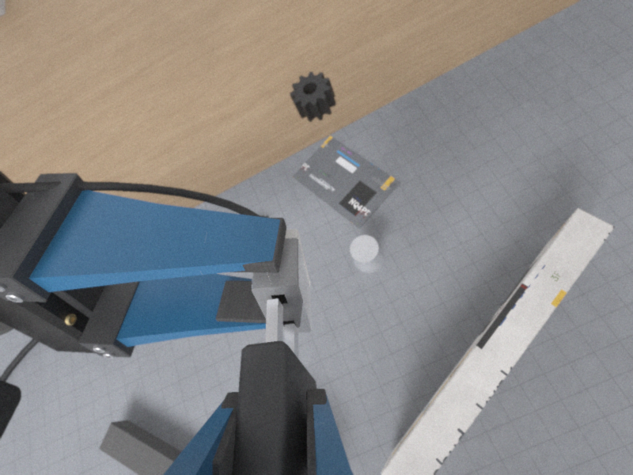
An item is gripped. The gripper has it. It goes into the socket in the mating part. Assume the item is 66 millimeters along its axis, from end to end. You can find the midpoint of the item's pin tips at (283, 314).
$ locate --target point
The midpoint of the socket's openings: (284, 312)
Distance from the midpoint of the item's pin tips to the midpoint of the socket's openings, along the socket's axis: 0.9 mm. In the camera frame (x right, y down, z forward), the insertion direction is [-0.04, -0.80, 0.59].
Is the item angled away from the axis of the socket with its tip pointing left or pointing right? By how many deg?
0.0°
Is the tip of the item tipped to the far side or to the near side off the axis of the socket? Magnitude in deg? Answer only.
0.1° to the near side
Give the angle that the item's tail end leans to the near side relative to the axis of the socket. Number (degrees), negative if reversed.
-0.1
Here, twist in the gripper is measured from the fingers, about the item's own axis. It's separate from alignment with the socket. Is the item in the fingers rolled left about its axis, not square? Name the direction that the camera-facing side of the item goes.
yes
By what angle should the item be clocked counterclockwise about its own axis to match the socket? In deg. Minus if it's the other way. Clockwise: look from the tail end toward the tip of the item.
-6.2
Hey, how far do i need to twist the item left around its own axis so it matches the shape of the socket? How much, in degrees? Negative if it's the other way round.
-6.2
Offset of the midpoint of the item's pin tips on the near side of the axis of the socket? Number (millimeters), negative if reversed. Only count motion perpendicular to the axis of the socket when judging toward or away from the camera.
0
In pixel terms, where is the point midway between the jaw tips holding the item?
(277, 420)
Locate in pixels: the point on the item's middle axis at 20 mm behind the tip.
(283, 368)
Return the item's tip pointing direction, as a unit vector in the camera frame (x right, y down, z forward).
[-0.04, -0.80, 0.59]
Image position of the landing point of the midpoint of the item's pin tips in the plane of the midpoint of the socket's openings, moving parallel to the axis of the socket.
(283, 312)
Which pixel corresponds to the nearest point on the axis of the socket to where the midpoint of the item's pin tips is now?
(284, 314)
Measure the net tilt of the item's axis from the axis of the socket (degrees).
0.1
